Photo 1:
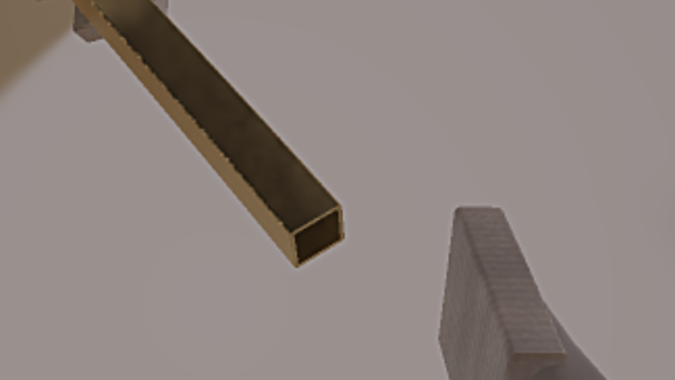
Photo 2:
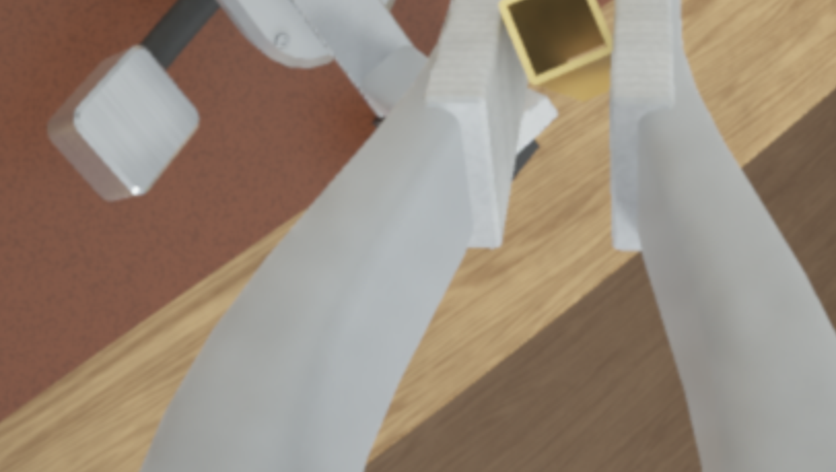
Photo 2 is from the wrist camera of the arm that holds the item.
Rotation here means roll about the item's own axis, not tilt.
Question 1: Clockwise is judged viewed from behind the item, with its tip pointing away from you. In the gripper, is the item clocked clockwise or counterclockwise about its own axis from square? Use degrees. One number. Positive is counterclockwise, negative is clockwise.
+23
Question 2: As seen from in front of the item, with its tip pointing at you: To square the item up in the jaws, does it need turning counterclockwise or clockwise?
counterclockwise
